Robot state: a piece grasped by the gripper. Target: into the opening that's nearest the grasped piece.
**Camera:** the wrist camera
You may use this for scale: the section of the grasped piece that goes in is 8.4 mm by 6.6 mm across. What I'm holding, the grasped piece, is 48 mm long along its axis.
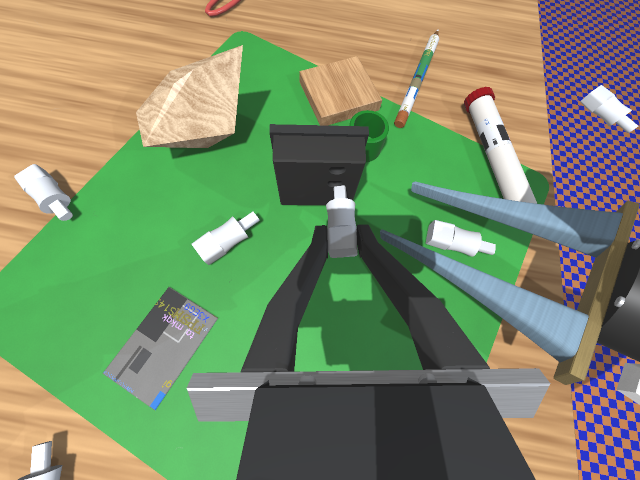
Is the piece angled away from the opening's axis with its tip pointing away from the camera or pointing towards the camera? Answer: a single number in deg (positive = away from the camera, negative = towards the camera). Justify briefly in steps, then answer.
If it were straight, the piece would be seen about 62° from end-on
It's seen about 54° from end-on
Its rear end leans 62 - 54 = 8° towards the camera, so its tip points away from the camera
=> +8
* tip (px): [339, 187]
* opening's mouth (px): [334, 183]
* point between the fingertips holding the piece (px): [341, 233]
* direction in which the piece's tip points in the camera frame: [-0.01, -0.90, 0.44]
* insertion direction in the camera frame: [-0.01, -0.95, 0.32]
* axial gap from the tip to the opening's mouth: 2.4 mm
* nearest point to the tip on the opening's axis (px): [334, 186]
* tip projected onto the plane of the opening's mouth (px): [339, 184]
